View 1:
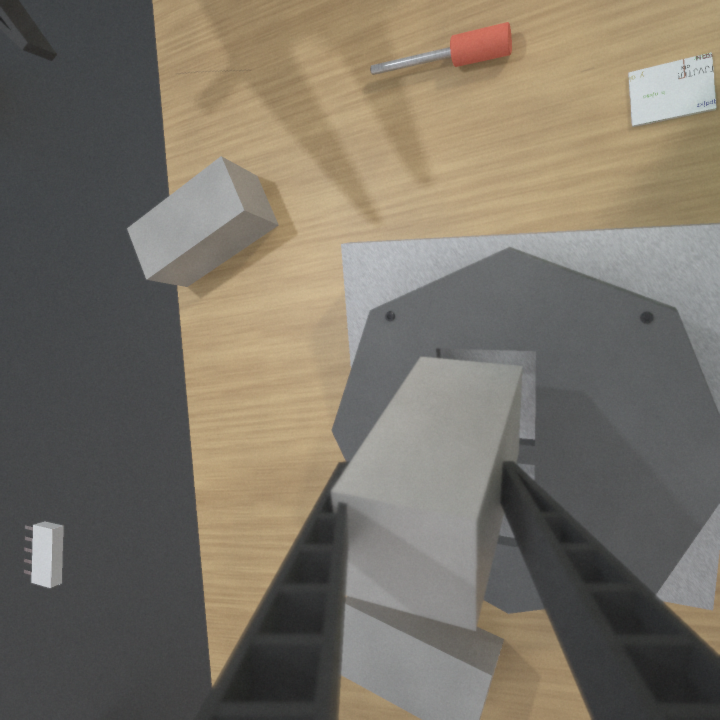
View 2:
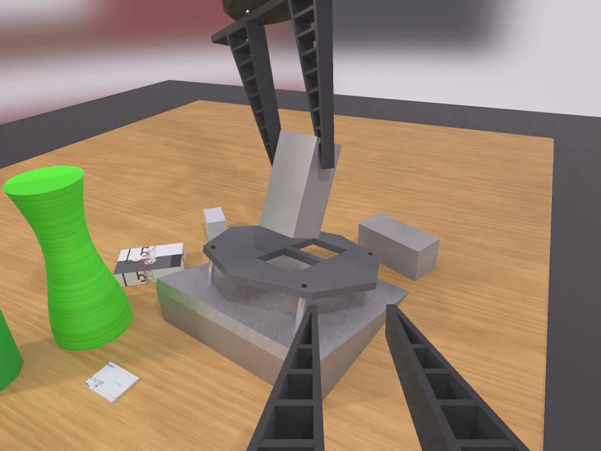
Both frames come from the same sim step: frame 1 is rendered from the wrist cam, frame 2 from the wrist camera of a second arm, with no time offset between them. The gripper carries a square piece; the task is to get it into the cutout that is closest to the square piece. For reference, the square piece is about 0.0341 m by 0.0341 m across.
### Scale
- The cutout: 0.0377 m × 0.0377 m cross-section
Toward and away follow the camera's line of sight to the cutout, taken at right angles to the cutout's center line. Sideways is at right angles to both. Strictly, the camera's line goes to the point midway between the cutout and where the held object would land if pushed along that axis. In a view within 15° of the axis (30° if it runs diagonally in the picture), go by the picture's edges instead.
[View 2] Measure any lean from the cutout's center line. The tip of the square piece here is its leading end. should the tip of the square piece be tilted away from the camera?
yes
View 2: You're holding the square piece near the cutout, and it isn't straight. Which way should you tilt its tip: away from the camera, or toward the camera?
away
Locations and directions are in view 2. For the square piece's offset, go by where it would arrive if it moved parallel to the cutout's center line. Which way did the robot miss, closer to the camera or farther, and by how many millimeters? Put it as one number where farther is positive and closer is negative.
-4.7 mm
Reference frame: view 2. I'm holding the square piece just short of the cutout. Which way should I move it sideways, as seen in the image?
Right.
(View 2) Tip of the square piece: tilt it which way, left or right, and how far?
5.8° to the right
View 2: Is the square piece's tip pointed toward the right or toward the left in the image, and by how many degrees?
Toward the left, 5.8°
